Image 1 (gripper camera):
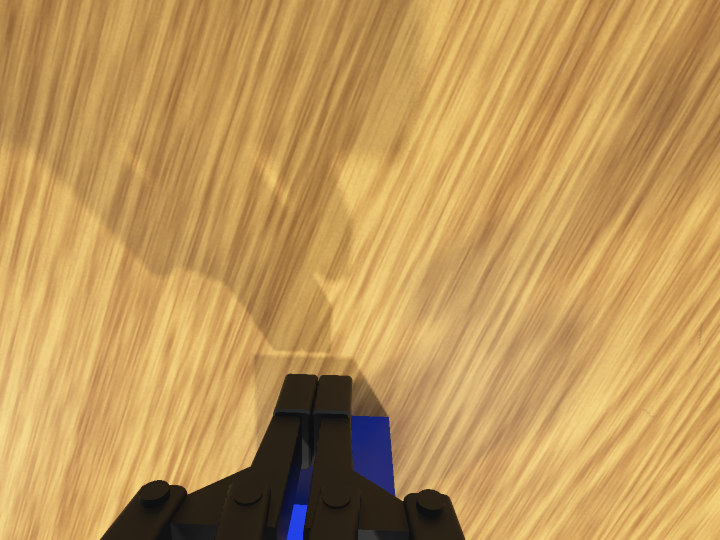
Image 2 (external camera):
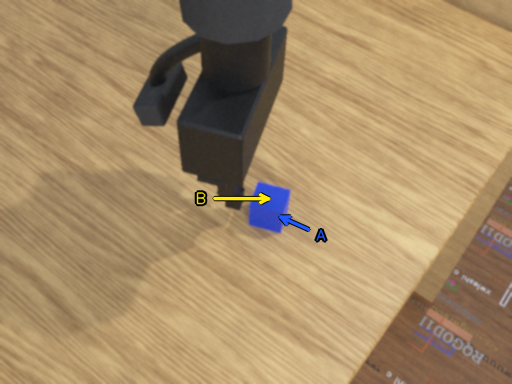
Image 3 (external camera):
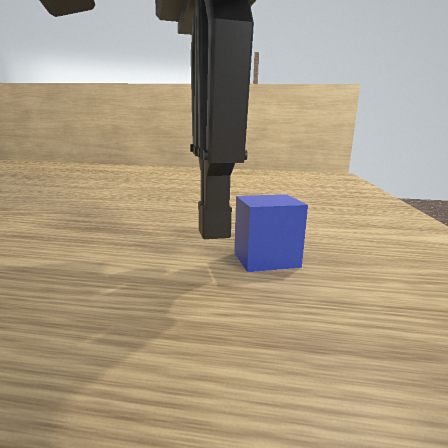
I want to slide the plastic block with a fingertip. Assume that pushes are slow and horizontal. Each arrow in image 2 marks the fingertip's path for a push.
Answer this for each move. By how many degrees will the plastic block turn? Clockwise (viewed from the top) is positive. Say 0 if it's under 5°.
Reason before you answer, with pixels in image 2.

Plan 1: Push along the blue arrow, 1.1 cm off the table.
Center of mass: [269, 207]
Path: [308, 229] to [280, 217]
The line of the push goes through the center of mass.
That leaves almost no lever to turn it.
Answer: 0
